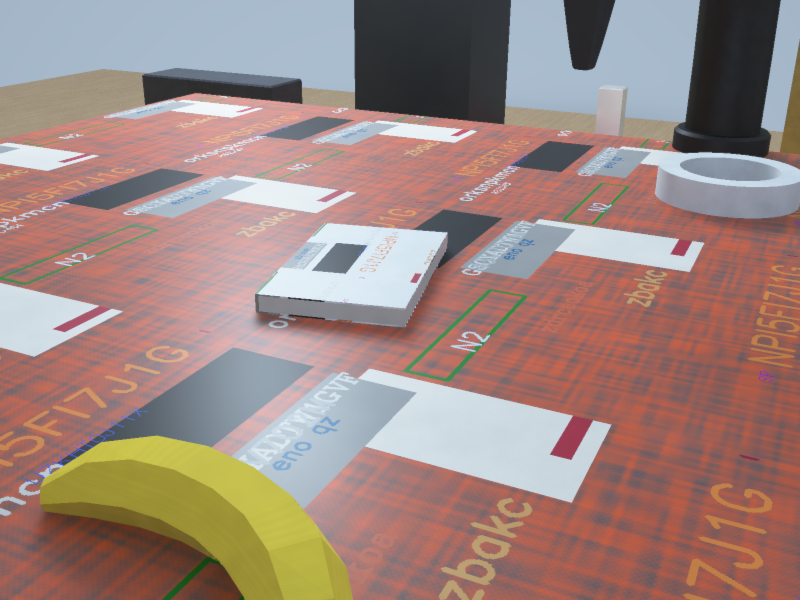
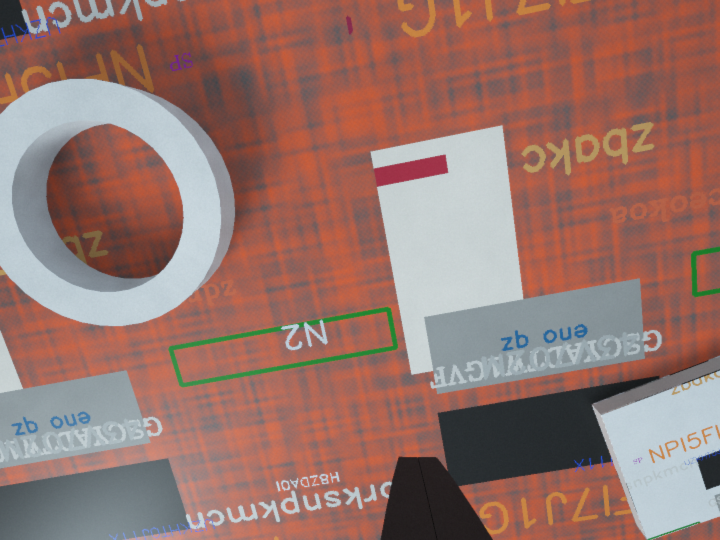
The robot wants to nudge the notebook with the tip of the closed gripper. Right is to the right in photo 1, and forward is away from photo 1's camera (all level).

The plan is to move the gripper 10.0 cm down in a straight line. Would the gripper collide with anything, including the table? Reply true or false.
false
